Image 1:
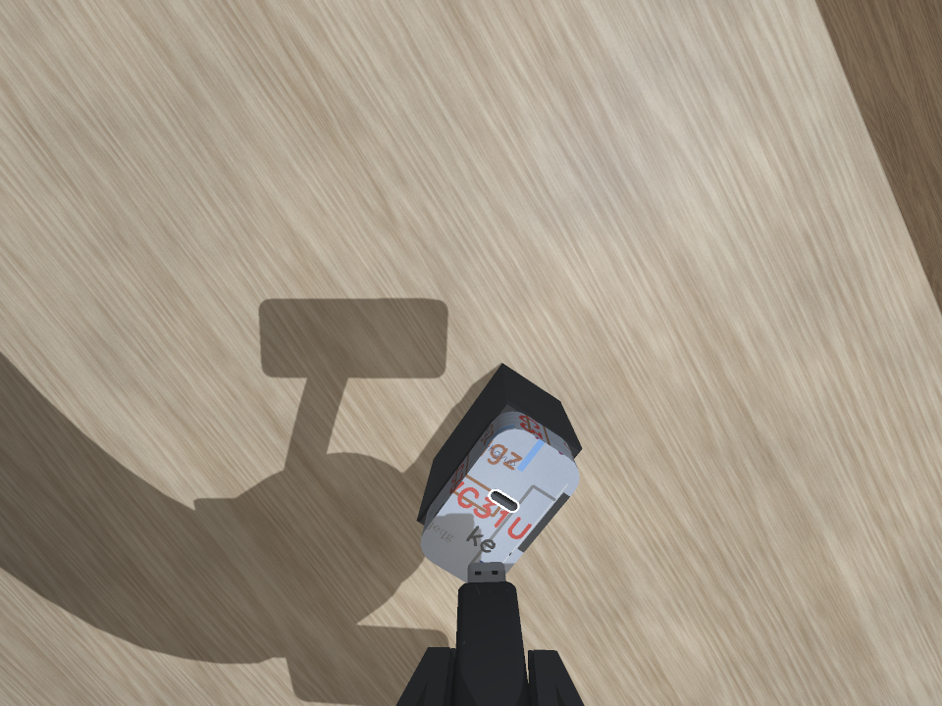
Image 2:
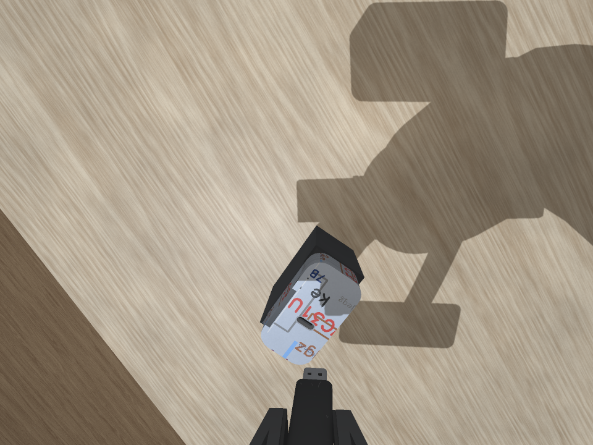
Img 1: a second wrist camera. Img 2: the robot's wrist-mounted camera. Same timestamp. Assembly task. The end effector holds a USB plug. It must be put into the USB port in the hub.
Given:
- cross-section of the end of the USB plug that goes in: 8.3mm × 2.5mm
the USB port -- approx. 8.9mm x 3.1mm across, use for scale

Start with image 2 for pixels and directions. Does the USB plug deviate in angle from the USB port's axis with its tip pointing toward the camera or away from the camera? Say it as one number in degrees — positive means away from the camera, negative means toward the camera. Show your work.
Tip at (315,370)
20 mm back along its center line: (311,421)
If it were straight, that would be at (314,423)
The difference has a component of 1.6 px toward the camera
At about 2.87 px/mm, that's 1.6 / 2.87 = 0.6 mm
Its rear end leans asin(0.6 / 20) = 2° that way, so its tip points away from the camera
=> 2

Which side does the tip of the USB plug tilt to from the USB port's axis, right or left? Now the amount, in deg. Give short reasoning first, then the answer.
Tip at (315,370)
20 mm back along its center line: (311,421)
If it were straight, that would be at (314,423)
The difference has a component of 3.0 px left
At about 3.5 px/mm, that's 3.0 / 3.5 = 0.9 mm
Its rear end leans asin(0.9 / 20) = 3° that way, so its tip points right
=> 3 deg right

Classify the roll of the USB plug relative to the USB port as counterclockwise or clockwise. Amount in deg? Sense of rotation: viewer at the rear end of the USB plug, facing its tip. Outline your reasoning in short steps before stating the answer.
Across its tip, its midline runs from (304,369) to (326,371)
Matched to the USB port, that would run from (306,363) to (324,376)
So it's rolled about 36° counterclockwise
=> 36 deg counterclockwise
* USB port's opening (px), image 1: (504,500)
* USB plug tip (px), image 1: (486,566)
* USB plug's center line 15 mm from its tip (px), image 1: (488,625)
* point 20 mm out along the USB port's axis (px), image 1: (506,549)
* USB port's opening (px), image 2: (305,323)
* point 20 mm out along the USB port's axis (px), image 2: (302,353)
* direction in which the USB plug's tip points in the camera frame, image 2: [0.12, -0.17, 0.98]
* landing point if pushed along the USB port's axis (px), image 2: (315,325)
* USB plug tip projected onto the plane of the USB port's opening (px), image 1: (487,497)

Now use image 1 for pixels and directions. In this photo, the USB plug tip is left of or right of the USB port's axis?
left

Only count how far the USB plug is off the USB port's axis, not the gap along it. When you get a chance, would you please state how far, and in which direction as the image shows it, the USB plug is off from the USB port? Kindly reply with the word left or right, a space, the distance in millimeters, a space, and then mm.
left 4.8 mm
